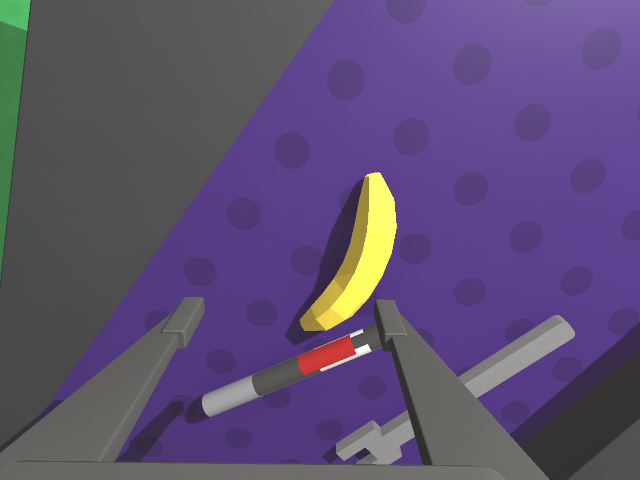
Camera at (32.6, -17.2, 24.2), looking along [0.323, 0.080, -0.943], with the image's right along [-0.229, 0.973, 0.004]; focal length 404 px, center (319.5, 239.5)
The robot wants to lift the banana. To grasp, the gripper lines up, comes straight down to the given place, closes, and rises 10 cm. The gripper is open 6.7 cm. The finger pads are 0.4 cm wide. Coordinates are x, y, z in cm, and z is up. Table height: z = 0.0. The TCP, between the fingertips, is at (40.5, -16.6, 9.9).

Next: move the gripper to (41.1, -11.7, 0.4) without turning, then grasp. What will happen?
It's held firmly, and lifts cleanly.

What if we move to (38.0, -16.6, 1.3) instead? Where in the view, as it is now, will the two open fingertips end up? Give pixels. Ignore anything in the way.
(250, 195) and (365, 197)

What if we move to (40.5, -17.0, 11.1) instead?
(184, 318) and (366, 320)
